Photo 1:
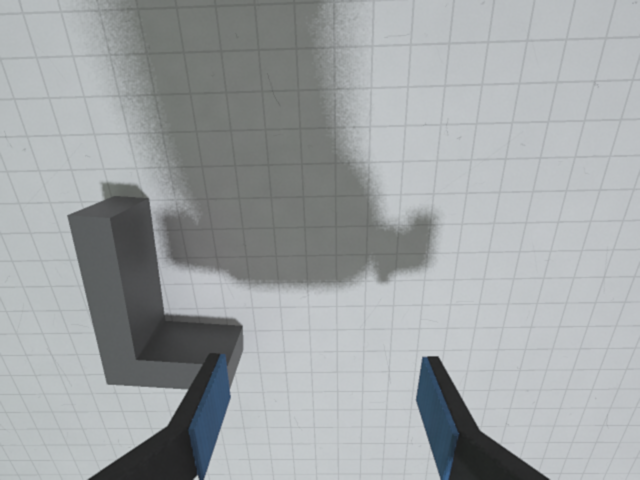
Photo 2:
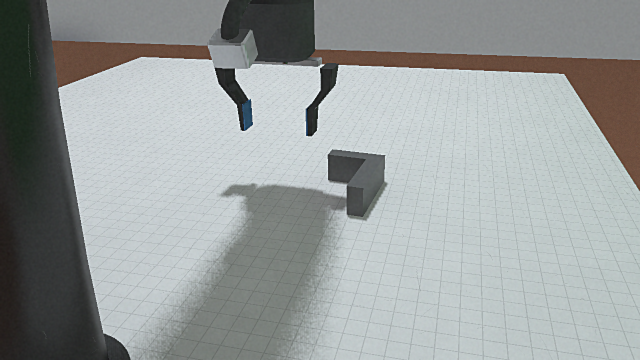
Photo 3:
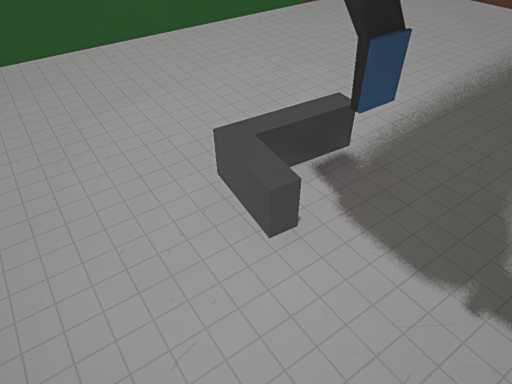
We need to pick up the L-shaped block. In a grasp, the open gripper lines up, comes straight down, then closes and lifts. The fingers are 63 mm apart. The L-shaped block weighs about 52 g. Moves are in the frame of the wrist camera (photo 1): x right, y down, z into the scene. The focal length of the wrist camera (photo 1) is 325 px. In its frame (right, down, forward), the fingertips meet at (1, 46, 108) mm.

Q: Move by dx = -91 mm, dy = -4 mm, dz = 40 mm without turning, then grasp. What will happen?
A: It's held firmly, and lifts cleanly.
